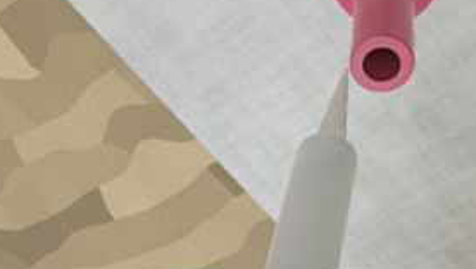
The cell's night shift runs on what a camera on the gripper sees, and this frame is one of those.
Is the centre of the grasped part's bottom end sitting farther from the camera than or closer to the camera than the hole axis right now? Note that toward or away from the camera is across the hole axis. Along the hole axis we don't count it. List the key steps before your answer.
Leading end at (346, 70), hole at (381, 64)
Gap along the axis ≈ 7.2 mm
Pushed straight in, it lands at (347, 55)
Its miss has a component of 8.4 px closer to the camera
Scale that way ≈ 4.04 px/mm
Offset = 8.4 / 4.04 = 2.1 mm
Answer: closer
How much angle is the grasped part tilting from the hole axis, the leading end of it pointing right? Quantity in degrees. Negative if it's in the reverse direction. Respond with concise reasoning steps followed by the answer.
Leading end at (346, 70)
50 mm back along its center line: (316, 202)
If it were straight, that would be at (333, 203)
The difference has a component of 16.4 px left
At about 5.55 px/mm, that's 16.4 / 5.55 = 3.0 mm
Its tail end leans asin(3.0 / 50) = 3° that way, so its leading end points right
Answer: 3
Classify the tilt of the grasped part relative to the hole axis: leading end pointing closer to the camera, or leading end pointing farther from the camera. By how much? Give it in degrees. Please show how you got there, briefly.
Leading end at (346, 70)
50 mm back along its center line: (316, 202)
If it were straight, that would be at (333, 203)
The difference has a component of 0.2 px farther from the camera
At about 4.5 px/mm, that's 0.2 / 4.5 = 0.0 mm
Its tail end leans asin(0.0 / 50) = 0° that way
Answer: 0°
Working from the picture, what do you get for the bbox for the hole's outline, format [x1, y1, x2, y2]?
[362, 47, 401, 82]
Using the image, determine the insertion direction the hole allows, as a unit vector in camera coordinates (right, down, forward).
[0.15, -0.64, 0.76]
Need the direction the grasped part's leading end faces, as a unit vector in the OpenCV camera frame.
[0.21, -0.63, 0.75]
